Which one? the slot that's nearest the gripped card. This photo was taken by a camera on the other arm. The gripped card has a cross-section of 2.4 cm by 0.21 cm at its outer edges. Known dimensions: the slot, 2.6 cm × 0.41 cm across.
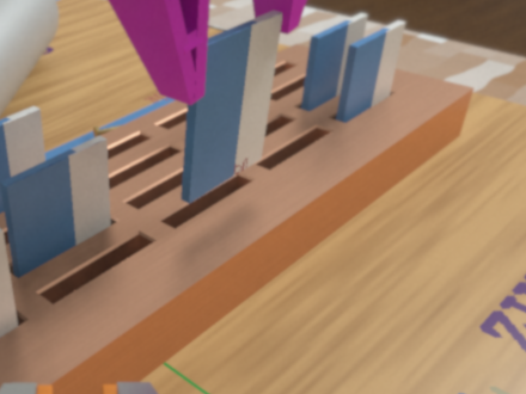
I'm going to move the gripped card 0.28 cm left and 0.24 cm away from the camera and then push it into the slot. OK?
Yes. It's already straight, so go ahead.
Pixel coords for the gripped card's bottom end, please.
[222, 179]
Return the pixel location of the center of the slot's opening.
[208, 198]
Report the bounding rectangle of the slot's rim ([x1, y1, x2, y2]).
[160, 173, 252, 227]
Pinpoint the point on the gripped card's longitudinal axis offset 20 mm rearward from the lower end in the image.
[232, 89]
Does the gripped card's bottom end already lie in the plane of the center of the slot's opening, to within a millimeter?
no
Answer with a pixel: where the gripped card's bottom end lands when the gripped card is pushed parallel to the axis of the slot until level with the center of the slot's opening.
[220, 205]
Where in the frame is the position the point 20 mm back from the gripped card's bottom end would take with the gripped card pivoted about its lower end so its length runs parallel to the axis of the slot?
[229, 88]
